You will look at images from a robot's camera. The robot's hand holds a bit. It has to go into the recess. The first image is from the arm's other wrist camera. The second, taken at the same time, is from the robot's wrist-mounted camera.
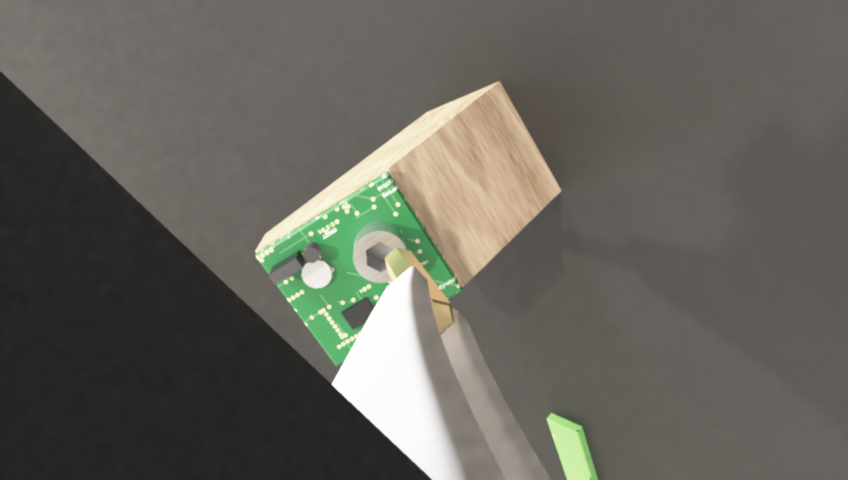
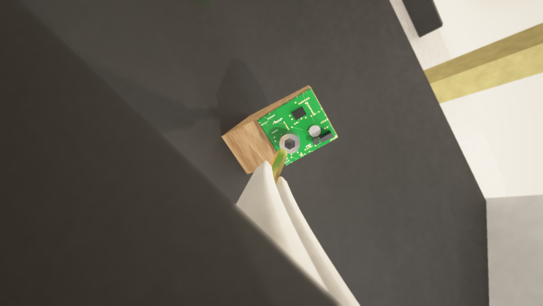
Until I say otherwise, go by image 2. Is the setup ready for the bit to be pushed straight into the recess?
Not yet. Tilt the bit's rear end 7.7° right and 2.8° towards the camera, pivoting on its leading end. Roll it 10.6° clockwise, as seen from its rear end. Shift the bit 4.0 mm right and 2.6 mm towards the camera. Then push it straight in.
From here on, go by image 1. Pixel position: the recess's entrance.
(380, 257)
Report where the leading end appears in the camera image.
(399, 261)
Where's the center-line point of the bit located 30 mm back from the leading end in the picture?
(427, 304)
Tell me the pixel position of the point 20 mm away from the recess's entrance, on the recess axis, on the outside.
(380, 285)
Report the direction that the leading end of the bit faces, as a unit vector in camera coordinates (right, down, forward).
[-0.21, -0.23, 0.95]
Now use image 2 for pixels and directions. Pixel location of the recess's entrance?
(289, 143)
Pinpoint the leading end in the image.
(282, 153)
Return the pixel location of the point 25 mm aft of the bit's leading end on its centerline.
(273, 171)
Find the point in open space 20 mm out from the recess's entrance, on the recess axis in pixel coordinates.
(289, 154)
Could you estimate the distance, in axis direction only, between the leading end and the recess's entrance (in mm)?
11.3 mm
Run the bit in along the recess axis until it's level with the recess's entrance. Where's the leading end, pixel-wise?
(282, 147)
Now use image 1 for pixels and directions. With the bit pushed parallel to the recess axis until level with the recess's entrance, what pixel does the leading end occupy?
(397, 246)
